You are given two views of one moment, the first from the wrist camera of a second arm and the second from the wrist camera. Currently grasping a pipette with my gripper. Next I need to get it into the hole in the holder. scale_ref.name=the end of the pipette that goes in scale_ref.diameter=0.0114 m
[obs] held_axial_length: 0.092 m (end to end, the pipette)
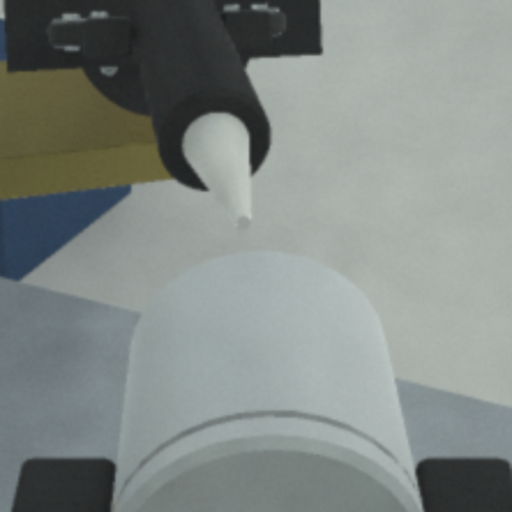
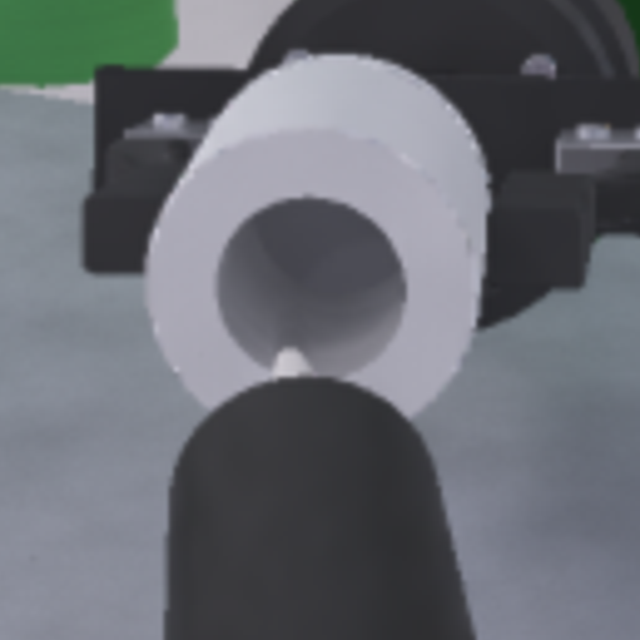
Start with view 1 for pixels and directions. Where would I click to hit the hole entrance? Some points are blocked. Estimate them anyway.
(258, 358)

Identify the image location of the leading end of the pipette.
(243, 222)

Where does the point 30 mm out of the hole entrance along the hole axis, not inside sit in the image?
(251, 230)

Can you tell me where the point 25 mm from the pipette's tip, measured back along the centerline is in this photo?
(217, 148)

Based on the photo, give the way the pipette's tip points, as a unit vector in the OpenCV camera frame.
[0.19, 0.34, -0.92]

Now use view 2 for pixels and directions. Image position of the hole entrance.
(310, 289)

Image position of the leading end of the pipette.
(290, 362)

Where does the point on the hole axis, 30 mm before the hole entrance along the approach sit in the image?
(271, 402)

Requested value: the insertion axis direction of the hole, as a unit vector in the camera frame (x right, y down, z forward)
[0.11, -0.16, 0.98]

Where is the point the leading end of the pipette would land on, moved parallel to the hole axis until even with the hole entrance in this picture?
(324, 262)

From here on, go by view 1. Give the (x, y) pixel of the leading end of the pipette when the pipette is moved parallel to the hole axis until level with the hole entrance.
(247, 341)

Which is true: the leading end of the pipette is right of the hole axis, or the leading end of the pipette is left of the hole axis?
left

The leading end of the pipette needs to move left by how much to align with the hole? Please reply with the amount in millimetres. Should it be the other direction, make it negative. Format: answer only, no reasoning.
-1.2

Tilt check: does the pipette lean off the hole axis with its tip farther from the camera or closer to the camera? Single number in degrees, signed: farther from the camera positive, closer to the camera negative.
-1.1

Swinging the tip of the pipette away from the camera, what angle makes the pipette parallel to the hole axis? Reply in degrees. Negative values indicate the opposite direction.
1.1

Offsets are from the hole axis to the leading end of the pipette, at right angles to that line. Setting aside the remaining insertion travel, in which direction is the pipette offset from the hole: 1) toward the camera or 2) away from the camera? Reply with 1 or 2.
1

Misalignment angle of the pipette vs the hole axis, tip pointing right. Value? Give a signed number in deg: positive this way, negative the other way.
8.7

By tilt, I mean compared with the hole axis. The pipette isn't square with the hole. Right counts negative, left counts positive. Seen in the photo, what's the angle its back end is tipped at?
8.7°
